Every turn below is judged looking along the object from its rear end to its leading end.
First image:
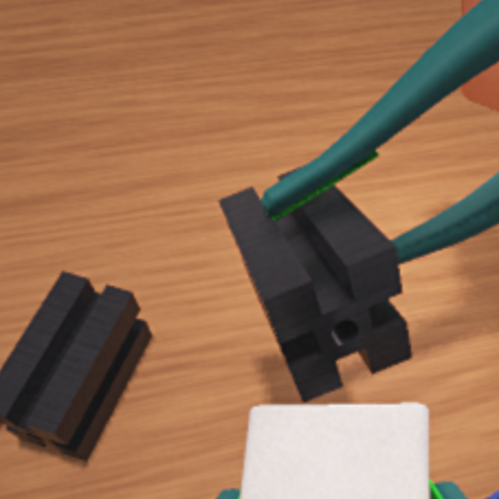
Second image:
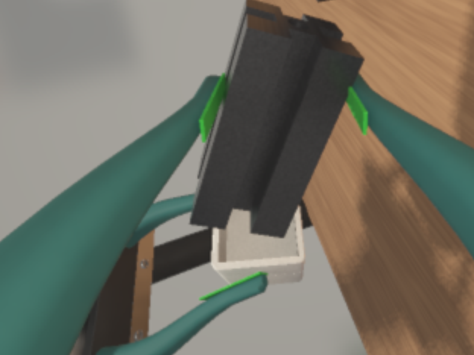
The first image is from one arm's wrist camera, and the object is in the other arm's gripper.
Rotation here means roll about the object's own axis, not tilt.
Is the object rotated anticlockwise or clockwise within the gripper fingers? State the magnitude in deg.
anticlockwise, 4.9°
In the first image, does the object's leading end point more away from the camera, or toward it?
toward
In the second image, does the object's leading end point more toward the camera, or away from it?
away
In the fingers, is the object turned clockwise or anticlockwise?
anticlockwise
